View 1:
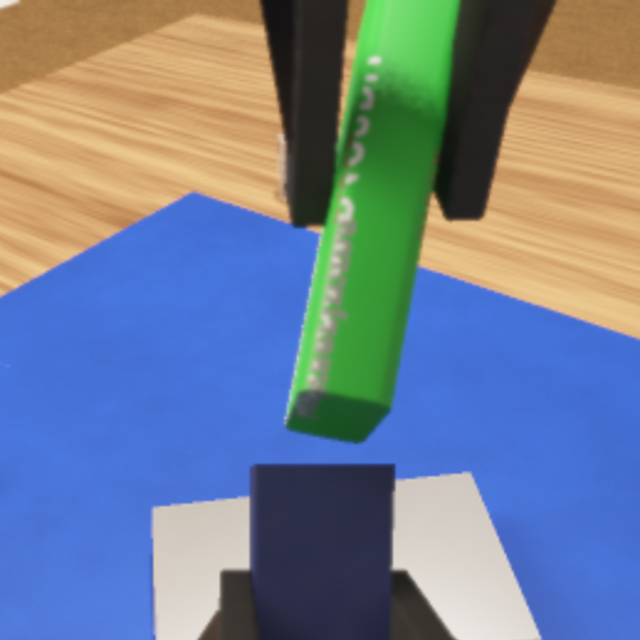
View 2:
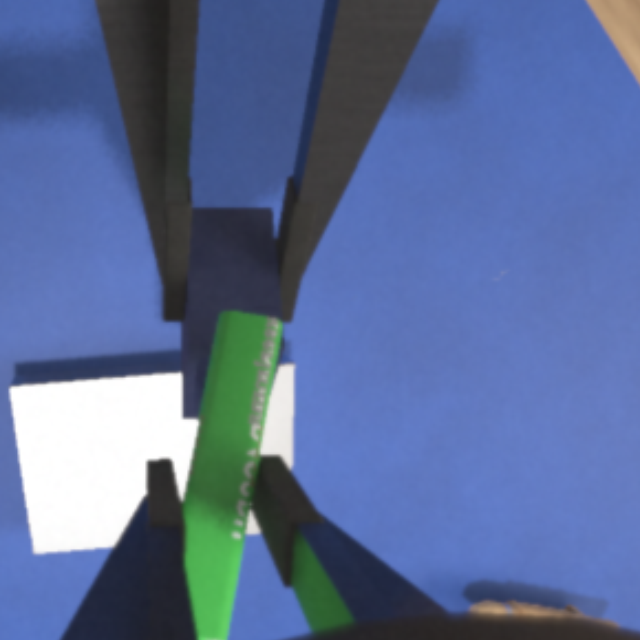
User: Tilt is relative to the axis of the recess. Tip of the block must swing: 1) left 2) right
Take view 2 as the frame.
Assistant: 1
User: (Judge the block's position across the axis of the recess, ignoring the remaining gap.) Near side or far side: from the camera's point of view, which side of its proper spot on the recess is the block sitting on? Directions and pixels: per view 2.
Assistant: Near side
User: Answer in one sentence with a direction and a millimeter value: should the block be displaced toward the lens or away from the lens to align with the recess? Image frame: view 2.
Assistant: It should be displaced 25 mm away from the lens.
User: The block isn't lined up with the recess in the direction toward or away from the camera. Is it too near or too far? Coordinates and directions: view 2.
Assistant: Too near
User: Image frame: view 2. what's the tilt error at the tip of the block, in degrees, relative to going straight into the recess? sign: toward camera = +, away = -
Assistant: +9.0°
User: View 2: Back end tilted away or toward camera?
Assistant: away
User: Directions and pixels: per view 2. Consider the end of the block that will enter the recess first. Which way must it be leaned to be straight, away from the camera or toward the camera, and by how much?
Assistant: Away from the camera, 9.0°
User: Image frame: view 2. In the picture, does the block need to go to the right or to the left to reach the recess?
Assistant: It needs to go to the left.
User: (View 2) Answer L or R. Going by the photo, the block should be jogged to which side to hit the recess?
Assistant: L
